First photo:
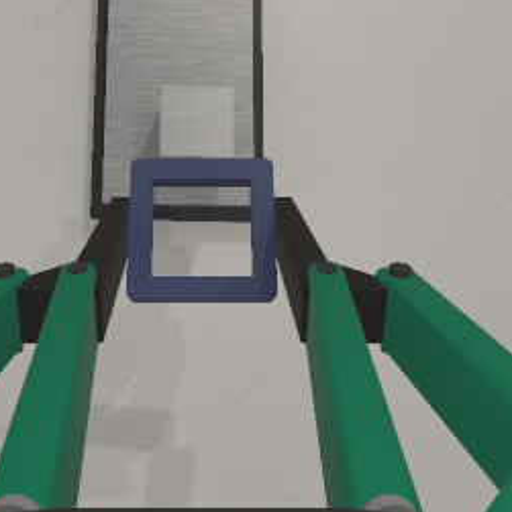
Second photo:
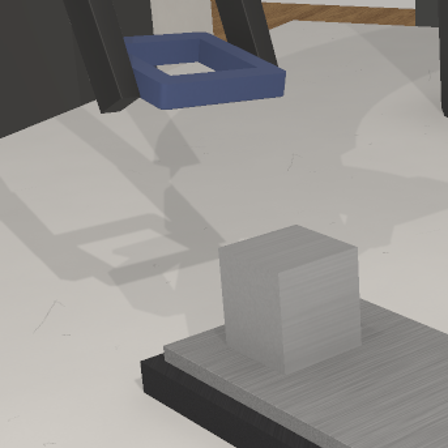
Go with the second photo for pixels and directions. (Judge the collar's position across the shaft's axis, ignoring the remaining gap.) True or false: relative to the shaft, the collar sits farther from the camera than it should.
True
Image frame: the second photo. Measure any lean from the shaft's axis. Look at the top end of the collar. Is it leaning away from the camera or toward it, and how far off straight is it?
Toward the camera, 4.6 degrees
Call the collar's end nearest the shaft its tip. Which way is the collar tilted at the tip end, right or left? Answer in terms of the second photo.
Left
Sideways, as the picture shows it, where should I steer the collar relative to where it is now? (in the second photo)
Further right
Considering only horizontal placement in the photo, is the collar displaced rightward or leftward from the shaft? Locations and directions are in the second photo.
It's displaced leftward.
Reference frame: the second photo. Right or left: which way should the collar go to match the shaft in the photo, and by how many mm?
Right, 24 mm
